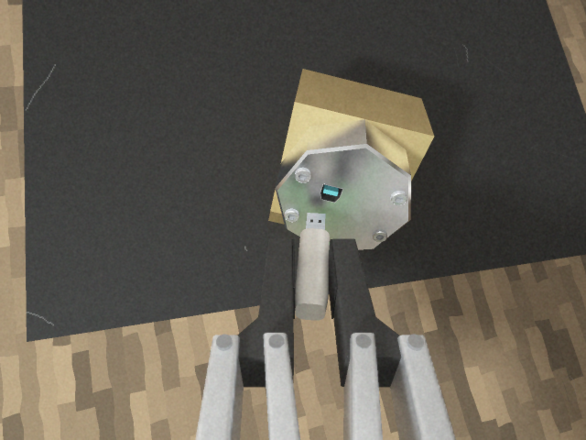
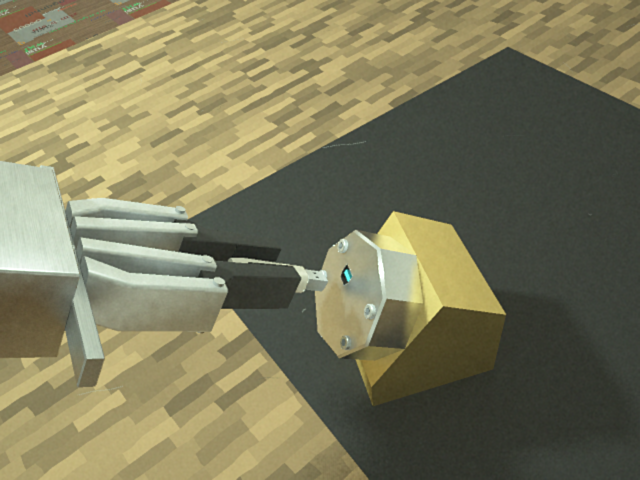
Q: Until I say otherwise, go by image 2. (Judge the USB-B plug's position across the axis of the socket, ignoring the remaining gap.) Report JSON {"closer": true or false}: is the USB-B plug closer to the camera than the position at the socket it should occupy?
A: {"closer": false}

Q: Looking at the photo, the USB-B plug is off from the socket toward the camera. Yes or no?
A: No

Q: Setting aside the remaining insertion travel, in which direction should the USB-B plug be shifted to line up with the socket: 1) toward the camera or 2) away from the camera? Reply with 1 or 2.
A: 1

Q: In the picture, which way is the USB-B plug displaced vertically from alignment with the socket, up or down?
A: Down

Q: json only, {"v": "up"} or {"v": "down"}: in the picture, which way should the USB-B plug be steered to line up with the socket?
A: {"v": "up"}

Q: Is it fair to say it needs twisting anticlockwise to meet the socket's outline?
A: No
